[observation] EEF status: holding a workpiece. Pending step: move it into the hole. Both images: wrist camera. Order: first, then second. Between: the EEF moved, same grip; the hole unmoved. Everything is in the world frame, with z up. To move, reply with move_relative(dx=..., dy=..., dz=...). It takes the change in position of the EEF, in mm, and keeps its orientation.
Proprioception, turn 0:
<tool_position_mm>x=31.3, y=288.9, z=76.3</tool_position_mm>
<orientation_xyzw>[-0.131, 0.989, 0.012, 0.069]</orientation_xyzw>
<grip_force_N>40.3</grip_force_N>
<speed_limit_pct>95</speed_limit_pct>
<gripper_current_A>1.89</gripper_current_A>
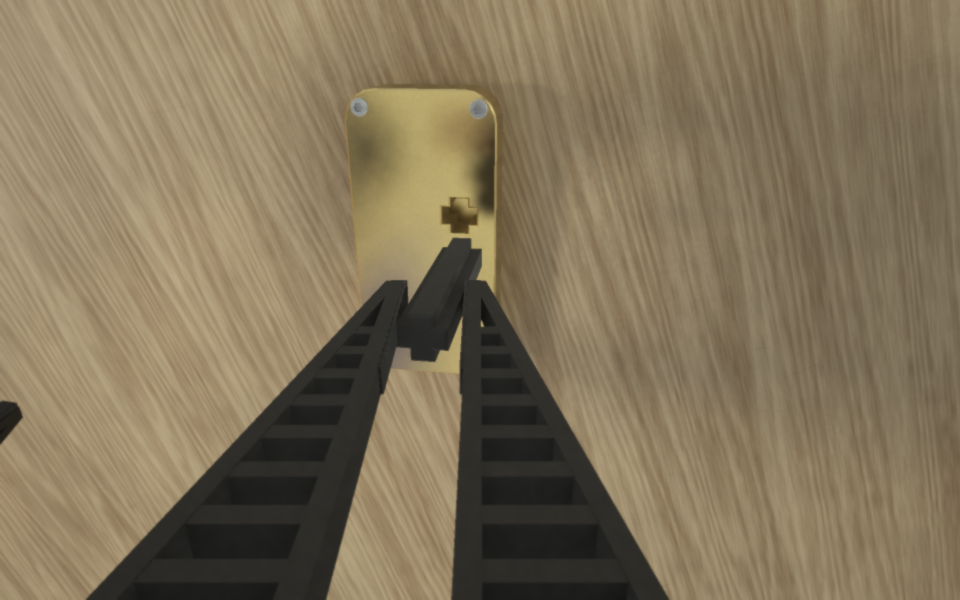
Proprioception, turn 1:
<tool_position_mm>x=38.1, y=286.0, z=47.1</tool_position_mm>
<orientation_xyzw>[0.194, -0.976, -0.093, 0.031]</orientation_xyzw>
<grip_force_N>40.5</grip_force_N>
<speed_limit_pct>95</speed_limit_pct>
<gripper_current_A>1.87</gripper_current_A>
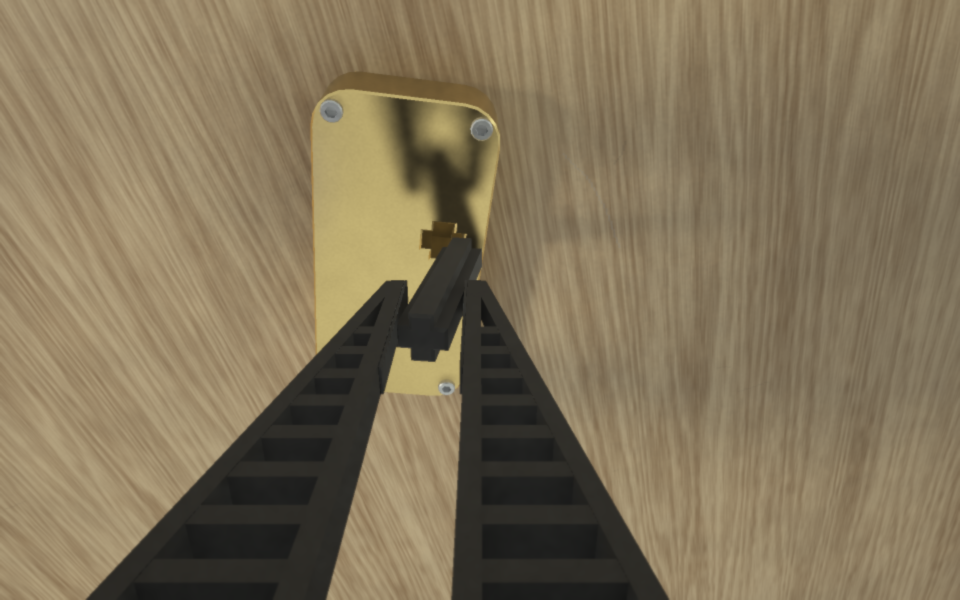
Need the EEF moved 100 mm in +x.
move_relative(dx=100.0, dy=0.0, dz=0.0)
